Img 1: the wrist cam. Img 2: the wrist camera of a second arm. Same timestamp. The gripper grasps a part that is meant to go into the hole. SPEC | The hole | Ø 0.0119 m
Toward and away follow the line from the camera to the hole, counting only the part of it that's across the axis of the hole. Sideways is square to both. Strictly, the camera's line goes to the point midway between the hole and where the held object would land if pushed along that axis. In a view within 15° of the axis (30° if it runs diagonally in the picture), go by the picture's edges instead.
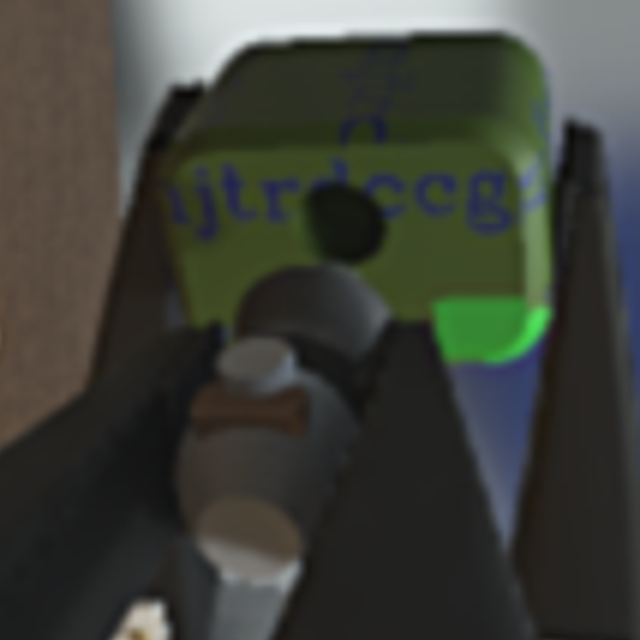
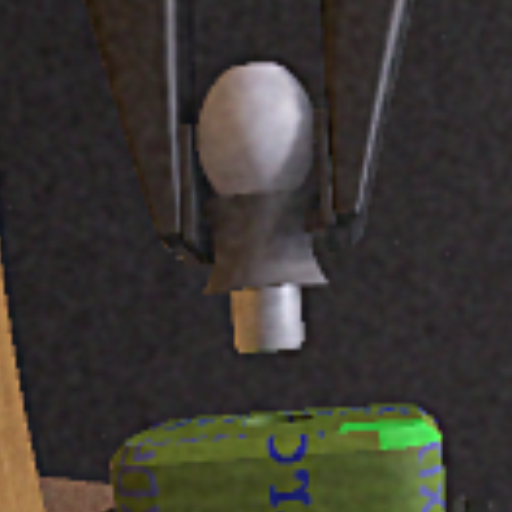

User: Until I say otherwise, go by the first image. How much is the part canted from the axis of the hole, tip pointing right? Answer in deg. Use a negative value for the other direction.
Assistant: 1
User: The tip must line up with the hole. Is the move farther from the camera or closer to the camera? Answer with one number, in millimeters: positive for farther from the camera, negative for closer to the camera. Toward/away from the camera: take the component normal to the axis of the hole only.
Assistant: -3.2
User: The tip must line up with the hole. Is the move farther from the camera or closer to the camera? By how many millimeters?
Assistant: 3.2 mm closer
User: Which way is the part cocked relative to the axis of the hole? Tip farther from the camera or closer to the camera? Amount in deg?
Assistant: 0°
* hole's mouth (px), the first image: x=340, y=225
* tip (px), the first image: x=329, y=296
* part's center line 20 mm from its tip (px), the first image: x=296, y=393
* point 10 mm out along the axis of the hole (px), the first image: x=326, y=265
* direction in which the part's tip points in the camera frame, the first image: [0.04, -0.56, 0.83]
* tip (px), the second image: x=269, y=349
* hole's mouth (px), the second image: x=277, y=419
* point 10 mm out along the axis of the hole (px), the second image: x=272, y=356
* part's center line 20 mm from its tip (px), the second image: x=261, y=220
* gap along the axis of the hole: 11.2 mm
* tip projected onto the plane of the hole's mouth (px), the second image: x=274, y=422
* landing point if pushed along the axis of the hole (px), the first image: x=343, y=250
